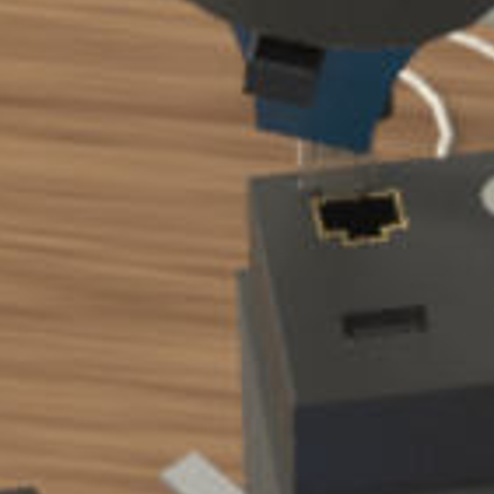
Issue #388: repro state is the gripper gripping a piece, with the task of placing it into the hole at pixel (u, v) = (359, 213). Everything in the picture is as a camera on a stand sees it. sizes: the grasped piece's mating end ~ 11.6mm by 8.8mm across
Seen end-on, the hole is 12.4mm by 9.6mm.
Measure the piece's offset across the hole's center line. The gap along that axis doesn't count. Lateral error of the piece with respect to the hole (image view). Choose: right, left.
Left

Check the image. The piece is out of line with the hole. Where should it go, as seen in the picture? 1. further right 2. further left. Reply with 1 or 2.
1

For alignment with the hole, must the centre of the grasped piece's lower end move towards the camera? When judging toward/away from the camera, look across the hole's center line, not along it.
yes

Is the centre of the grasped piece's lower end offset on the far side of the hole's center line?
yes

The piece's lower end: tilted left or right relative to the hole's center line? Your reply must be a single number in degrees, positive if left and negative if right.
0

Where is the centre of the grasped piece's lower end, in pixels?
(336, 174)

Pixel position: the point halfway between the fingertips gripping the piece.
(331, 81)

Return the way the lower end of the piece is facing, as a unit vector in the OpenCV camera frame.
[0.04, 0.84, 0.55]

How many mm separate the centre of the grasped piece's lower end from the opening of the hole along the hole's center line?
1 mm

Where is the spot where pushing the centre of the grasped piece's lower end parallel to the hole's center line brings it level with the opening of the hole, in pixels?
(336, 179)
